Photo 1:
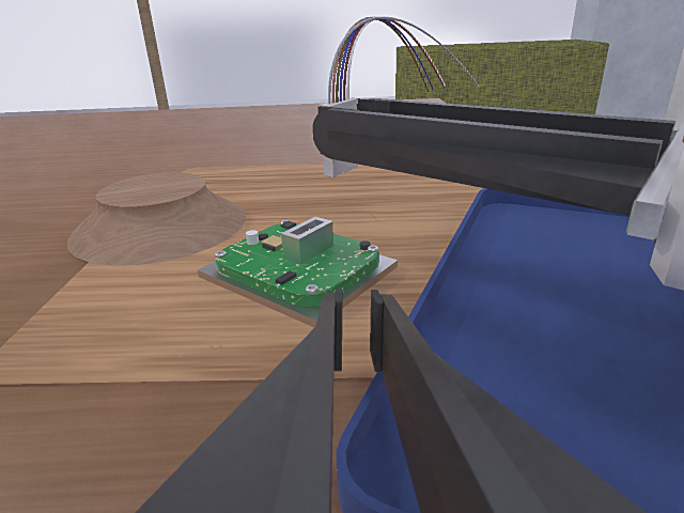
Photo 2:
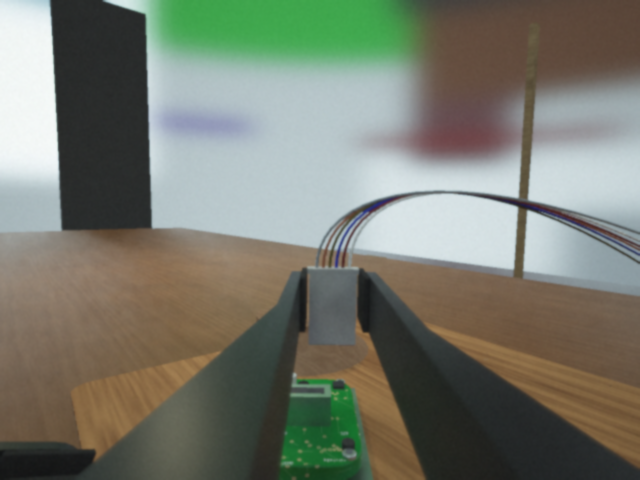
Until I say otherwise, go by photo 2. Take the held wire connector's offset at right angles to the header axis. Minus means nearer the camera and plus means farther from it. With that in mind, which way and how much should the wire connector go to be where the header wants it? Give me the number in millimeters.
+12.2 mm
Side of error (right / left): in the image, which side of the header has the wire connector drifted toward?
Right
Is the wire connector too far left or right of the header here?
right
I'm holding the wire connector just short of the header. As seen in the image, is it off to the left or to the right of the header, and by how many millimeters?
To the right, 11.5 mm
